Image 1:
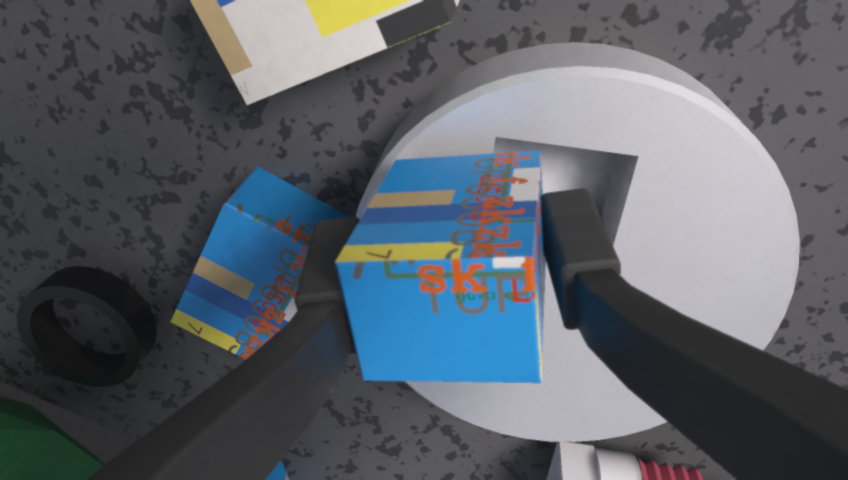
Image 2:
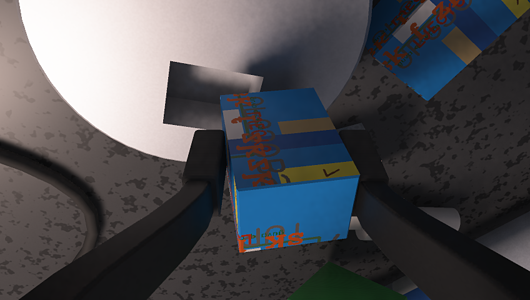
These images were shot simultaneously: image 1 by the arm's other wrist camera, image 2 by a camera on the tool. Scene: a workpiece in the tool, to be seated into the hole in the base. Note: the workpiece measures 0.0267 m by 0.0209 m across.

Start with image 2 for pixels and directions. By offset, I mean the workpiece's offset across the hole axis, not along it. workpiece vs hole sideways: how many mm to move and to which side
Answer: 16 mm, left
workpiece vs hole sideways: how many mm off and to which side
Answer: 16 mm, right
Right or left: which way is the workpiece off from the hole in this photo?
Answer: It's off to the right.
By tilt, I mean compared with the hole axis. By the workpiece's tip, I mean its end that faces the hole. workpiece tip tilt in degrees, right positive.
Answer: -4
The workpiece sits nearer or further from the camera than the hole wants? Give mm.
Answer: Further, 4 mm.
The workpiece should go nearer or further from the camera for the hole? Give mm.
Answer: Nearer, 4 mm.
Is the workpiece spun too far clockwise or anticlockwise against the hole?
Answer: anticlockwise
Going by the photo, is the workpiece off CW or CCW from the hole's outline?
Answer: It's off 14° CCW.
